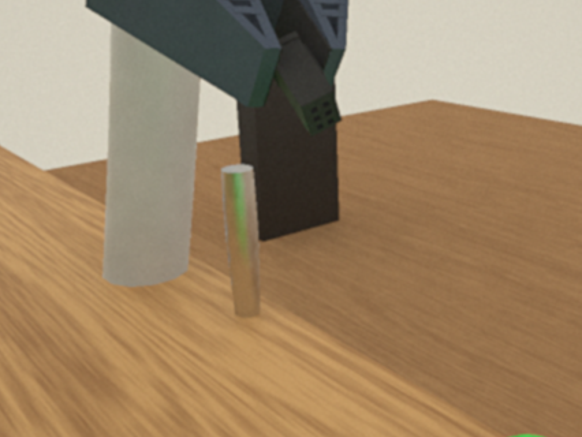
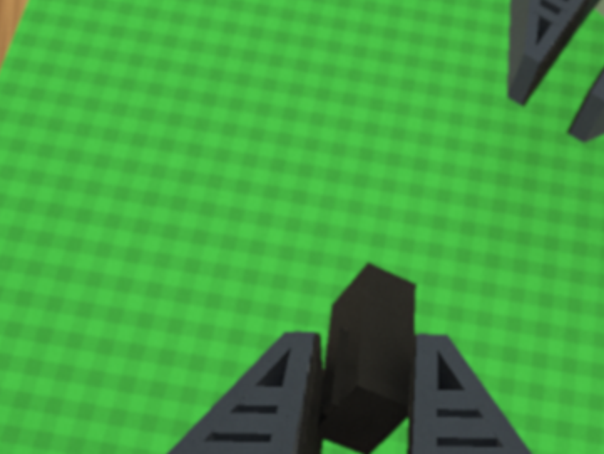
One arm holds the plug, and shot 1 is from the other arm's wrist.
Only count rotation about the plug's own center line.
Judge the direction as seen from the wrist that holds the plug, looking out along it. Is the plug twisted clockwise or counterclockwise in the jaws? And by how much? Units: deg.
32 degrees clockwise
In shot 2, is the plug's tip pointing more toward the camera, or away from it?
away
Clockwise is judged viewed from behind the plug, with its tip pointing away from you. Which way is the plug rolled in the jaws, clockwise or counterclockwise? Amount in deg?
32 degrees clockwise
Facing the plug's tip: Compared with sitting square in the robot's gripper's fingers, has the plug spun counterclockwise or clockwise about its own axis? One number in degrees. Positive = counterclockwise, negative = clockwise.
32
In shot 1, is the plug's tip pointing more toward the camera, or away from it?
toward
